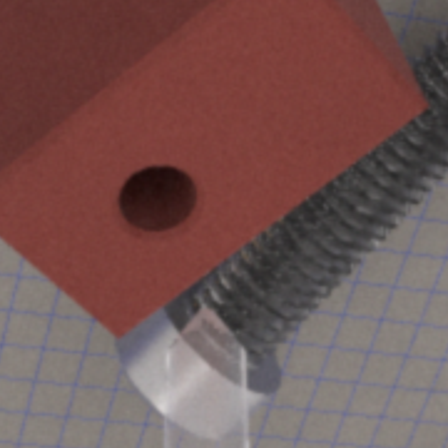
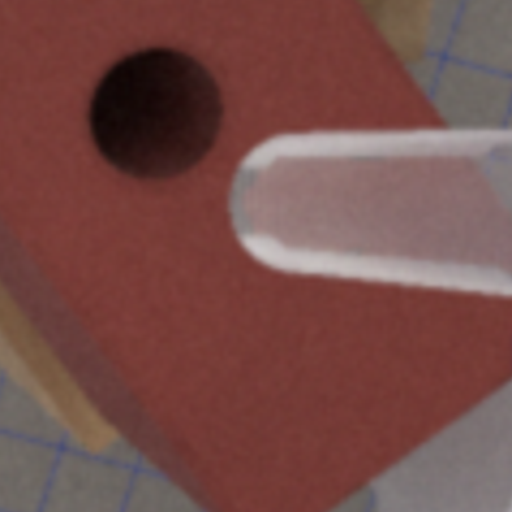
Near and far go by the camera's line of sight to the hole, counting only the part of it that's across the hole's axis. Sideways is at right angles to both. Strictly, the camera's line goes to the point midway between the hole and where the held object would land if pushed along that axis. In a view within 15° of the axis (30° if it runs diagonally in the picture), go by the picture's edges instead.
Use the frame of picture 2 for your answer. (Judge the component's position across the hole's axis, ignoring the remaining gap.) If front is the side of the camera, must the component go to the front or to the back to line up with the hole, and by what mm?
To the front, 1 mm.
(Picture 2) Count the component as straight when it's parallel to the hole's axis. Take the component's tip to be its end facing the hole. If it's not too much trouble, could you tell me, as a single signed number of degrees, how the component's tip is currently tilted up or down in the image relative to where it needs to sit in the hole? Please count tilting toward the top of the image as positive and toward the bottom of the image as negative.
-8°
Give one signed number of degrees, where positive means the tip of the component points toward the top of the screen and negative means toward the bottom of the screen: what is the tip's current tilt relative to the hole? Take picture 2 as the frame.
-8
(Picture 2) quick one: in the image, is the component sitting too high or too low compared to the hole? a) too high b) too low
b
